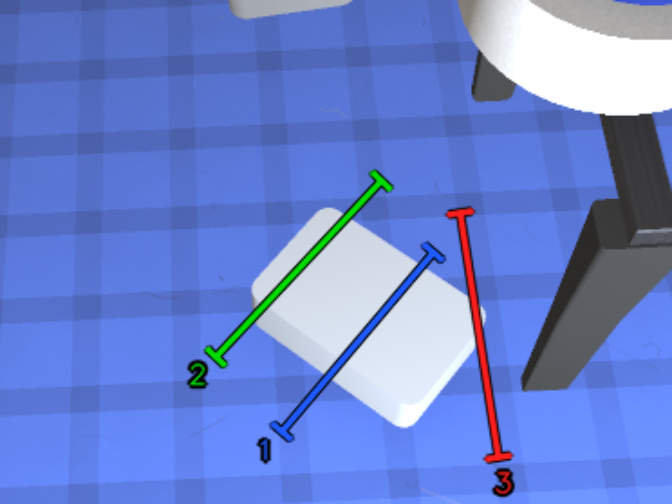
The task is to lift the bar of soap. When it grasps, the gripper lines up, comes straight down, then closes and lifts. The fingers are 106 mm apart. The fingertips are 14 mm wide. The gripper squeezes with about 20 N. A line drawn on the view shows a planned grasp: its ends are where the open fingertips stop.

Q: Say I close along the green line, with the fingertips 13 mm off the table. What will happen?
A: It's held firmly, and lifts cleanly.
